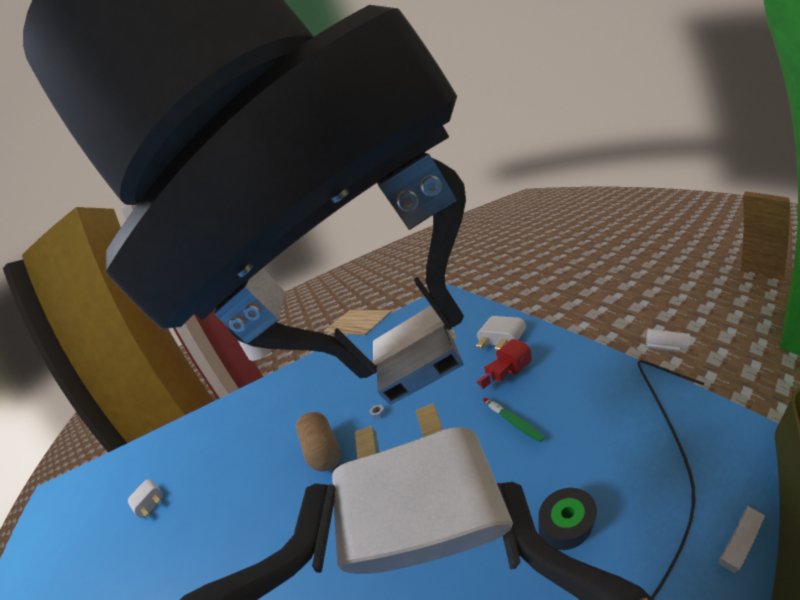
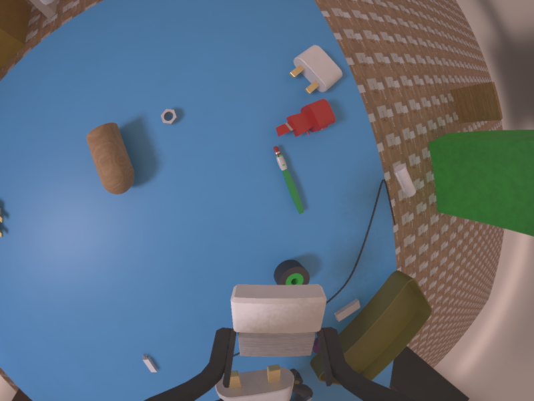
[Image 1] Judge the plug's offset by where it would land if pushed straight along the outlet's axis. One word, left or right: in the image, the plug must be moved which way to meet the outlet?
right
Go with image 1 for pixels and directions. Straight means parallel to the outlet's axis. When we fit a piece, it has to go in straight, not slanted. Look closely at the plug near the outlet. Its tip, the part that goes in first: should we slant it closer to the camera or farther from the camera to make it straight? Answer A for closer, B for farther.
B
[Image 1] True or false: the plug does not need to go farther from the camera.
True
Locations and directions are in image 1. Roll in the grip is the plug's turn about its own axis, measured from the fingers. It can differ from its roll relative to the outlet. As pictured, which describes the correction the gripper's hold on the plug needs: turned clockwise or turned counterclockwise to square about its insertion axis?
It needs to be turned clockwise.
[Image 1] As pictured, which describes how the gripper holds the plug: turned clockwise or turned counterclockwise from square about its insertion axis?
It's held turned counterclockwise from square.
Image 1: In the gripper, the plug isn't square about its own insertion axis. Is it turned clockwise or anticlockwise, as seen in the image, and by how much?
anticlockwise, 21.1°
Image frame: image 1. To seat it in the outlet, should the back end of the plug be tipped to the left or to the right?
left
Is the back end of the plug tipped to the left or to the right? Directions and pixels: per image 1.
right
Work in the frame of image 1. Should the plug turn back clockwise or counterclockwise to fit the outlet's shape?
counterclockwise
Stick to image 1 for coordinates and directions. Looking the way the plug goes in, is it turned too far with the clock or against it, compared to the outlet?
With it
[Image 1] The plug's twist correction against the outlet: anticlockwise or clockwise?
The twist correction is anticlockwise.
